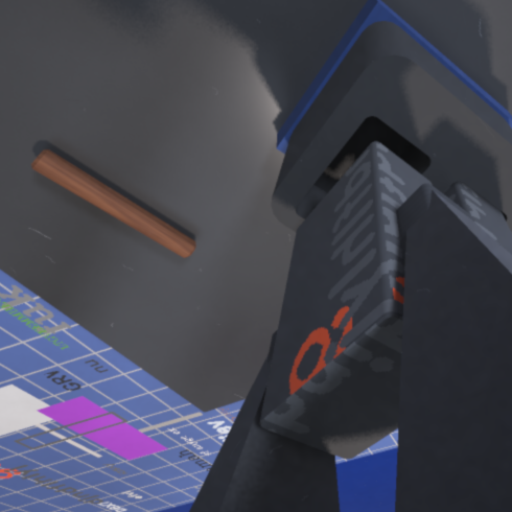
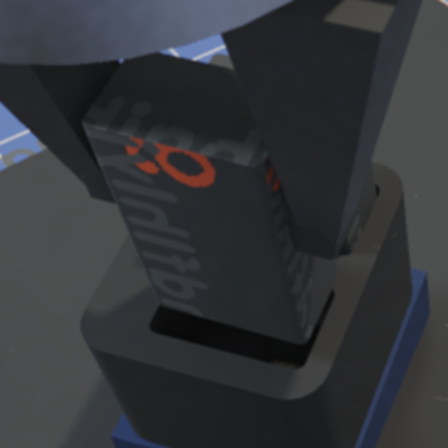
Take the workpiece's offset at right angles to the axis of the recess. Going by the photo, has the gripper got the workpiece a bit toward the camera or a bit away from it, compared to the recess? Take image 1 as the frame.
A bit away from the camera, 3 mm.

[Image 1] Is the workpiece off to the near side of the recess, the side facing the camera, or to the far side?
far
